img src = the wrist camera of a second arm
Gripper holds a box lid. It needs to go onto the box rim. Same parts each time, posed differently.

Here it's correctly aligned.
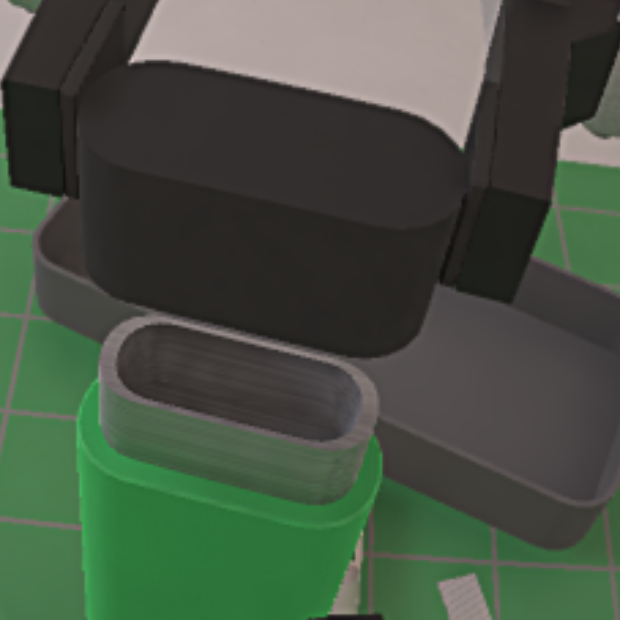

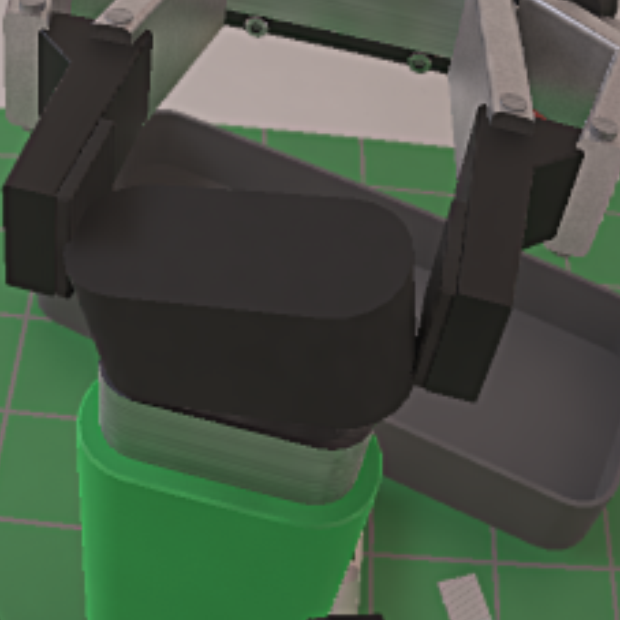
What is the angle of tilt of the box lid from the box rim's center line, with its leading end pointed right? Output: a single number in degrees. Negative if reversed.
13
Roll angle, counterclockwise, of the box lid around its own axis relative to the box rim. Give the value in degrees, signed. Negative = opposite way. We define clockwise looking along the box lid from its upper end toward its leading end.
0
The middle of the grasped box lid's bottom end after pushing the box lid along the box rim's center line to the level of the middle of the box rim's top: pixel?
(254, 381)
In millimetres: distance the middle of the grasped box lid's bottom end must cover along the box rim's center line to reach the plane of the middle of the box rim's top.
5.5 mm

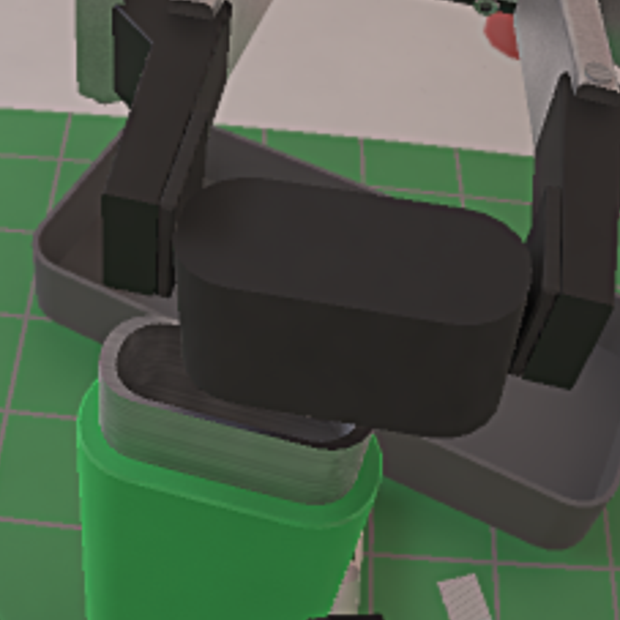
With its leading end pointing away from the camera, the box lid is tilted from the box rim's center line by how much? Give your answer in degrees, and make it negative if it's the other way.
-1
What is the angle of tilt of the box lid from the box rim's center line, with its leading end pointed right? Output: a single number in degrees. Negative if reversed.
6
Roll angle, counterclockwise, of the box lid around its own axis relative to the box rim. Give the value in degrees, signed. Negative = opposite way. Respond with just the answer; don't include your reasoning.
1
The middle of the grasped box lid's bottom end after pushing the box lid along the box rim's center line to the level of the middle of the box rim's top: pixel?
(334, 396)
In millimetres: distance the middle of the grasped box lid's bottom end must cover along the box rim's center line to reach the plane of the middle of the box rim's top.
8.1 mm

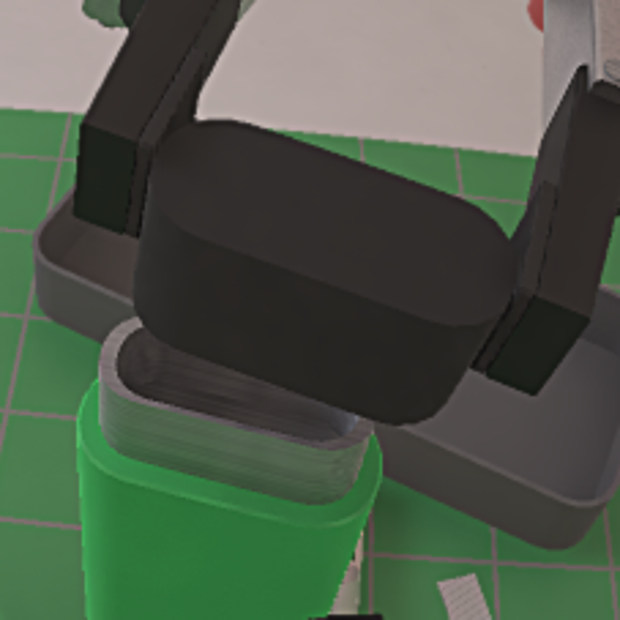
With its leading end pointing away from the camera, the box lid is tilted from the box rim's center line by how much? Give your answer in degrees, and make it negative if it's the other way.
3
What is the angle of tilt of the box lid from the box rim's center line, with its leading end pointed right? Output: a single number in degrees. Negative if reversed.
-6
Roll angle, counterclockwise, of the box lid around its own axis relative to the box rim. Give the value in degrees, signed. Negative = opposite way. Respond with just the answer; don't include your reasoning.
-3
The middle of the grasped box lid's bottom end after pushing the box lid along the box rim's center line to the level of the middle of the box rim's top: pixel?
(282, 393)
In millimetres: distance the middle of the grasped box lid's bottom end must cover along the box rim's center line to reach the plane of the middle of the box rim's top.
16.0 mm

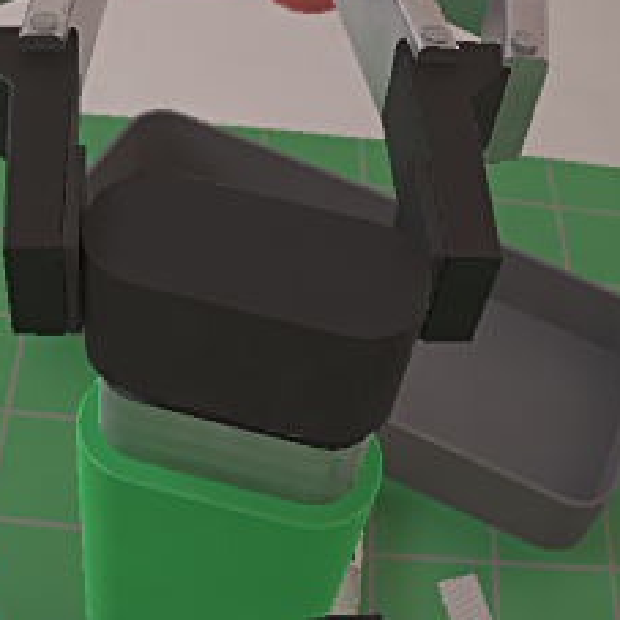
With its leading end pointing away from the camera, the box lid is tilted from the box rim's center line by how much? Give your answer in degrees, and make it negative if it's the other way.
0
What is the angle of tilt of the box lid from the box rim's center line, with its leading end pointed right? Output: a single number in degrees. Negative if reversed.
0
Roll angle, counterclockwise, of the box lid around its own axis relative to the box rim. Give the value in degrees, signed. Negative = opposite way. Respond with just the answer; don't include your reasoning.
0
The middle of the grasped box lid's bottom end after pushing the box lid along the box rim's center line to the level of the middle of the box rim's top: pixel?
(238, 378)
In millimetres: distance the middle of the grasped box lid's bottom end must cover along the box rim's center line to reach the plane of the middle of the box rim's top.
4.3 mm

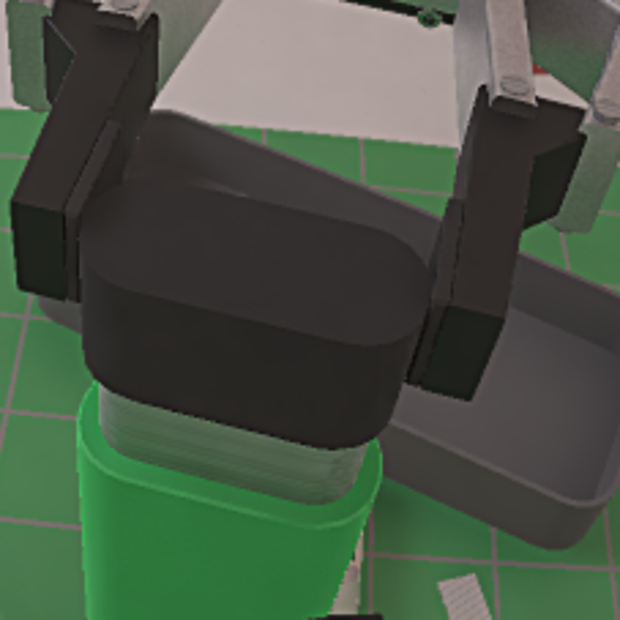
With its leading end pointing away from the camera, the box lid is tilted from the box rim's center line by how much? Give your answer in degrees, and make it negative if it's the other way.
0
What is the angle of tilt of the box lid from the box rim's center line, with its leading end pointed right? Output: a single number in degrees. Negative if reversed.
0
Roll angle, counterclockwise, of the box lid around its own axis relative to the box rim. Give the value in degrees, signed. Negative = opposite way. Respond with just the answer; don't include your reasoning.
0
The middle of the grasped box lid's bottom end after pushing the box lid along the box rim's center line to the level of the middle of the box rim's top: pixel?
(237, 384)
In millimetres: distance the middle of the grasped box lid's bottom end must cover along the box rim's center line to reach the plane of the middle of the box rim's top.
4.3 mm

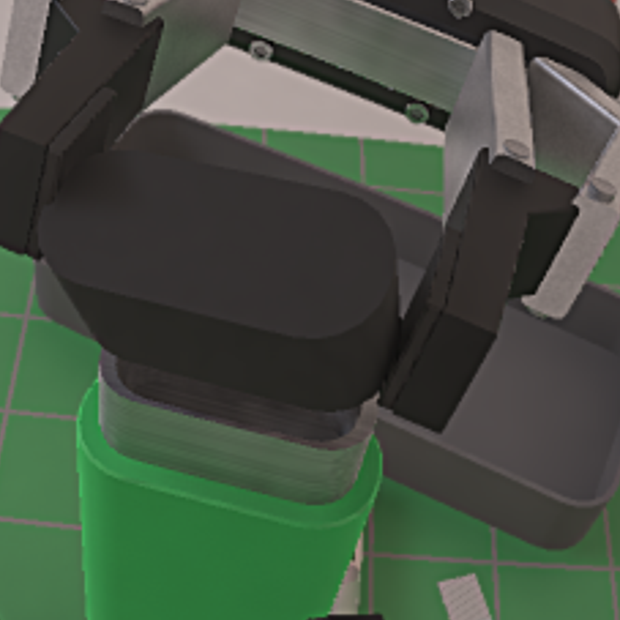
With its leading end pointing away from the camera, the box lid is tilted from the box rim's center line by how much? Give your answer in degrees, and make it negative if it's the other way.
14
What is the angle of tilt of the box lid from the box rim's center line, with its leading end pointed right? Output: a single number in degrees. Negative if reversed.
12
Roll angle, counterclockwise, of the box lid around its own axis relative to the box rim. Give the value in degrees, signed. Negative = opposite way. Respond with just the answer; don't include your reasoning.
-6
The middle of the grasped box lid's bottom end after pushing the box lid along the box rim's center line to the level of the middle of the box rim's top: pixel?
(233, 368)
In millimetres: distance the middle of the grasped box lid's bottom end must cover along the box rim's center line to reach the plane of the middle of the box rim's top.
11.4 mm

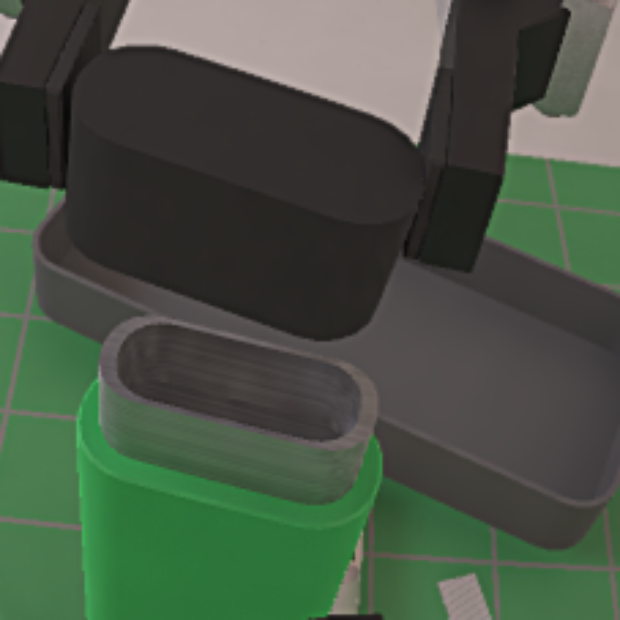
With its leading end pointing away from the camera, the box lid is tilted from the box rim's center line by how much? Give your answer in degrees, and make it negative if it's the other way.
1
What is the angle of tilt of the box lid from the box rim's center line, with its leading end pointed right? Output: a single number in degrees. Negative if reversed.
-4
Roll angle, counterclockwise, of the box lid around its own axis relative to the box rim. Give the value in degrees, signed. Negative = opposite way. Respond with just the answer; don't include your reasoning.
-4
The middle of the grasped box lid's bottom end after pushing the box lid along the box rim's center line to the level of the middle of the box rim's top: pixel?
(214, 328)
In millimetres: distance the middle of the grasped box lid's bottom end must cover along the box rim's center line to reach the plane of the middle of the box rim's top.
18.0 mm
